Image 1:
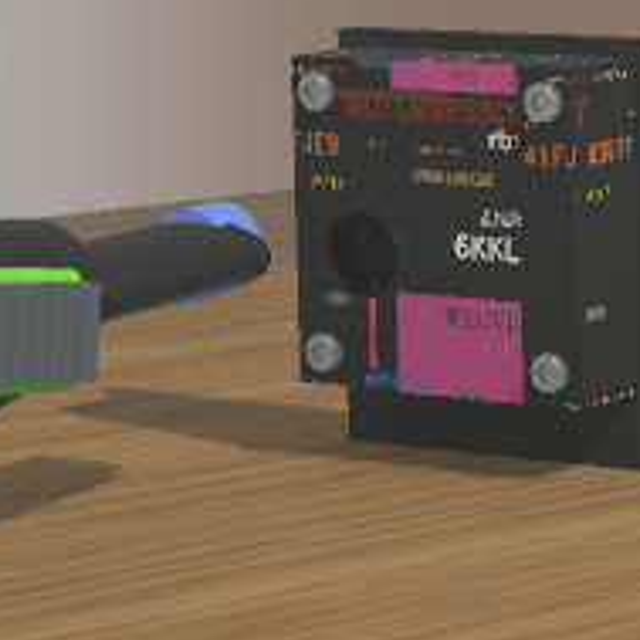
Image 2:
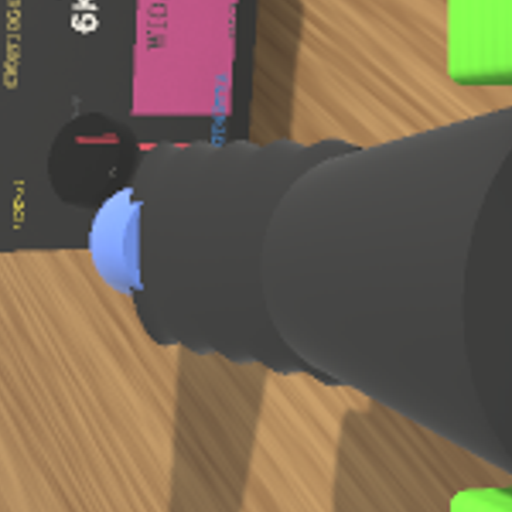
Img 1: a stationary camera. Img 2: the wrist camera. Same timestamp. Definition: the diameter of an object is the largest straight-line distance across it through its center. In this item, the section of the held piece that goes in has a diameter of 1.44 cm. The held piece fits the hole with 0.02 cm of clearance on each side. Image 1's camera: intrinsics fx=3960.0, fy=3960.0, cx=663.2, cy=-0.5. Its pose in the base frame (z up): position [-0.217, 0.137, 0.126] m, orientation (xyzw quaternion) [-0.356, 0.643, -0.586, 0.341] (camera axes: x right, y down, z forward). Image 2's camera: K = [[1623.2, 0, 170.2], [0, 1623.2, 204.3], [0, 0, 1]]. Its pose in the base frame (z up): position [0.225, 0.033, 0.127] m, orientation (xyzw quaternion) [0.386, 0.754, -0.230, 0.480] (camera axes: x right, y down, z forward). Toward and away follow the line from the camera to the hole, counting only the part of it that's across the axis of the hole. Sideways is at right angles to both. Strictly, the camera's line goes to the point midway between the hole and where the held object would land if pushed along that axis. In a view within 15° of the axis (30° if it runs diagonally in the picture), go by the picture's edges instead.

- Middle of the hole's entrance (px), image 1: (359, 255)
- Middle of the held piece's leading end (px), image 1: (224, 246)
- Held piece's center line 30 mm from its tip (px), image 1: (123, 273)
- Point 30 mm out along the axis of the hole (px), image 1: (243, 281)
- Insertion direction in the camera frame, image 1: [0.54, -0.08, 0.84]
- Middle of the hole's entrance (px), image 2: (95, 162)
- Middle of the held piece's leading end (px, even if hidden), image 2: (139, 241)
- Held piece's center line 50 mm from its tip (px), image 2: (339, 263)
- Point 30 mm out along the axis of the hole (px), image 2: (185, 197)
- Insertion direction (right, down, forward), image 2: [-0.43, -0.17, 0.89]
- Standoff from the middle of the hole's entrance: 0.026 m
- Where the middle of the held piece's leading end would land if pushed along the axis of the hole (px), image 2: (64, 205)
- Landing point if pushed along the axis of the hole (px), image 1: (327, 225)
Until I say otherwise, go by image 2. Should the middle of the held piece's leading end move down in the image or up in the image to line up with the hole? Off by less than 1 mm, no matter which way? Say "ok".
Up
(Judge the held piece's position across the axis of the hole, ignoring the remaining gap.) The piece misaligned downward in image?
Yes
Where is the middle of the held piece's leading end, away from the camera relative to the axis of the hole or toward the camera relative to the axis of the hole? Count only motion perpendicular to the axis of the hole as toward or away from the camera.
Toward
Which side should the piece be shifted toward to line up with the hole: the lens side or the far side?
the far side
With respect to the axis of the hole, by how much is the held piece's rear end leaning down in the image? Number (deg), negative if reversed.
-8
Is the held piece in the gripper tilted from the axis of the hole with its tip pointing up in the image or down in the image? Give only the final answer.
Down
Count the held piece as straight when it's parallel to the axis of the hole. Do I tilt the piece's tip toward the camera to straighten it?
Yes.
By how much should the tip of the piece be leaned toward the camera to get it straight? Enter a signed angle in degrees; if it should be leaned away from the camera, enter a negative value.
4°
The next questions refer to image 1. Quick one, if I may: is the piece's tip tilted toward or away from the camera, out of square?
Away
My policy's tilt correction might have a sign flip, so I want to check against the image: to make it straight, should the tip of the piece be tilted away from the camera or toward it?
The tip should be tilted toward the camera.
